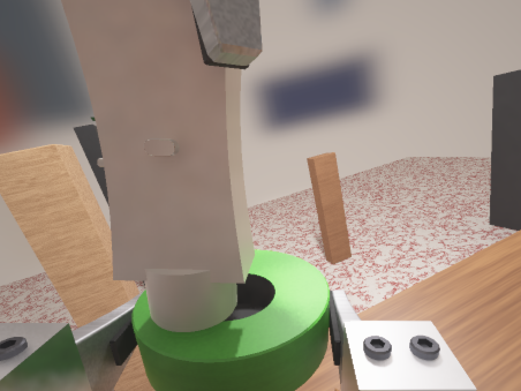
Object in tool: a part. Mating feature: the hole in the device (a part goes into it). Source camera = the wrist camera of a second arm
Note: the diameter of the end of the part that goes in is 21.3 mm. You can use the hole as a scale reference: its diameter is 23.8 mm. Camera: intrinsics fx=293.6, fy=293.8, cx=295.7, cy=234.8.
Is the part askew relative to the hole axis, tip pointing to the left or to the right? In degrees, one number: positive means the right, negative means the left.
-3

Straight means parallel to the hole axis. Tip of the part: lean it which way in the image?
Right

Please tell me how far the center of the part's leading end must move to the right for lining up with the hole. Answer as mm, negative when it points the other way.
10

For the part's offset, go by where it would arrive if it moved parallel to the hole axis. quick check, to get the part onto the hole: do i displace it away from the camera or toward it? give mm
away from the camera, 4 mm

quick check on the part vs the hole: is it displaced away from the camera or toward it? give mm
toward the camera, 4 mm

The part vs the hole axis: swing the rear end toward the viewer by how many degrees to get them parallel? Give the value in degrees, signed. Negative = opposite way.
2

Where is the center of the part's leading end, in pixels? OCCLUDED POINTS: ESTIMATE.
(196, 307)

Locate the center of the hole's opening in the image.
(233, 293)

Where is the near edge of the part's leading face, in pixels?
(196, 330)

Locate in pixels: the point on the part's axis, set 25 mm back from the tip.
(185, 214)

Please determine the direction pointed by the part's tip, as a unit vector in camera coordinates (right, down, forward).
[-0.02, 0.94, 0.34]

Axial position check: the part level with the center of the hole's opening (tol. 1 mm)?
yes

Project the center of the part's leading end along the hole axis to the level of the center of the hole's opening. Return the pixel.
(196, 309)

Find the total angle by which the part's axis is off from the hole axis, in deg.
3 degrees
